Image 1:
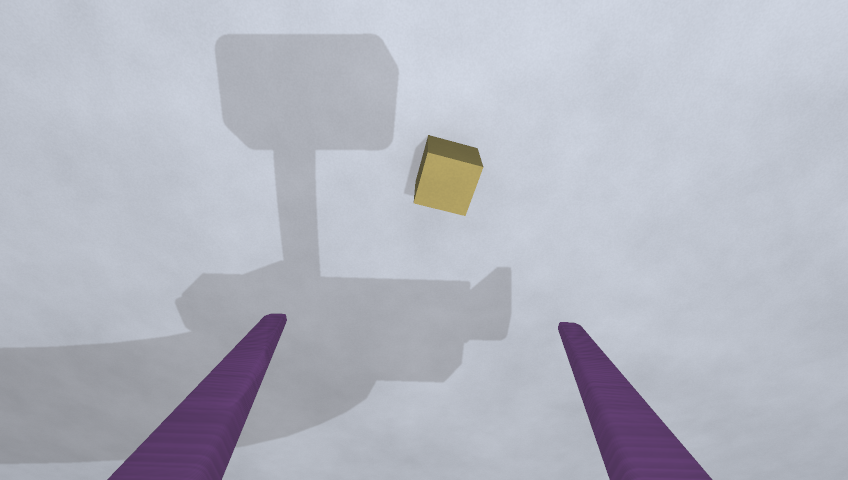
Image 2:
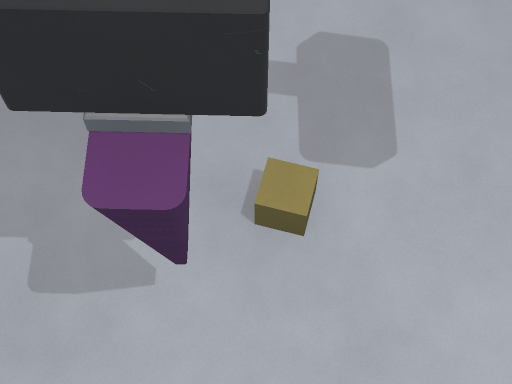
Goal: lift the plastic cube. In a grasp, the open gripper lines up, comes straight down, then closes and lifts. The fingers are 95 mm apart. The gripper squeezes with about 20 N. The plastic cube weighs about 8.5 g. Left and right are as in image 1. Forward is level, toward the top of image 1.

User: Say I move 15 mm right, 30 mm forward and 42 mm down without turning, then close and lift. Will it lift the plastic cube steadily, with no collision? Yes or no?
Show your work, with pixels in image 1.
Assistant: Open fingertips: [342, 188] and [580, 195]
Their height above the table: 14 mm
Way in: clear.
The fingers overlap it by 7 mm from their tips.
Width at the pads: 21 mm
Once gripped, the pads press on it about 5° from head-on.
Weight: about 8.5 g
Center of mass: [446, 174], 6 mm horizontally from the middle of where it's gripped
The pads can hold that.
Answer: Yes
